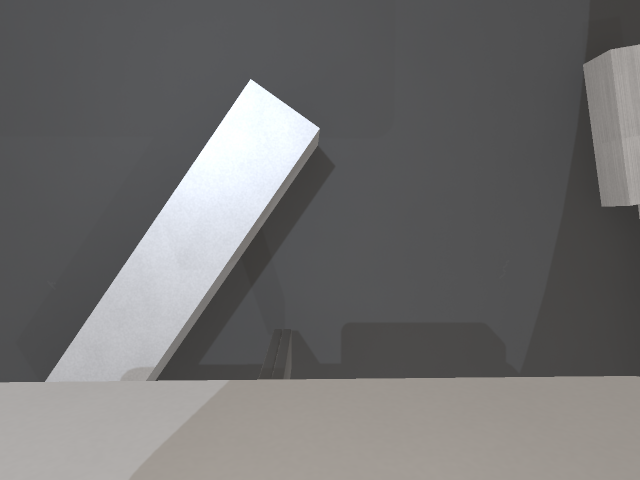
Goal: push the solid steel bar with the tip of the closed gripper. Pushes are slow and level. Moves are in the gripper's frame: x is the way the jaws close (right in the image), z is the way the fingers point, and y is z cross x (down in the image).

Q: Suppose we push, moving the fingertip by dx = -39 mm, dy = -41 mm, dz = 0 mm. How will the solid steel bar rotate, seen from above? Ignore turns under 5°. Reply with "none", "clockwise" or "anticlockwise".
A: anticlockwise
